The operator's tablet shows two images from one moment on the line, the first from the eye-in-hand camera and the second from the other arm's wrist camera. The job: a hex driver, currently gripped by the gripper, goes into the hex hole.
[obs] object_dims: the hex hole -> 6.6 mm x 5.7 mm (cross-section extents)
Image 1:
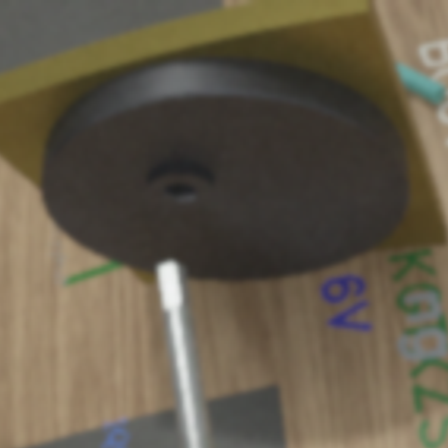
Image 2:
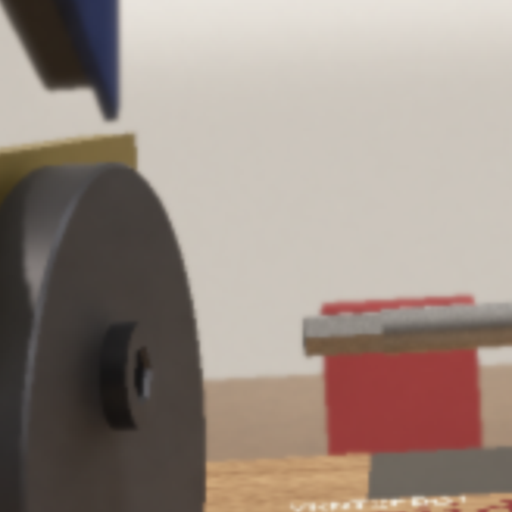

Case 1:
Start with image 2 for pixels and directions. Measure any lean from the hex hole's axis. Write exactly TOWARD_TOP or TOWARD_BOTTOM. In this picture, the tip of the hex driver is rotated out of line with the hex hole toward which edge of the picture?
TOWARD_BOTTOM
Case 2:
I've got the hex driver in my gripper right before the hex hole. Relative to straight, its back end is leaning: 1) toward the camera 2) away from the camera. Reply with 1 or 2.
2
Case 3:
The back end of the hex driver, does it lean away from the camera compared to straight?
Yes
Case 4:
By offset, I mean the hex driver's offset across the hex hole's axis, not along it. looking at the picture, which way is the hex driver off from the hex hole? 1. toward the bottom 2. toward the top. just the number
2
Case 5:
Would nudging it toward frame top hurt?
Yes
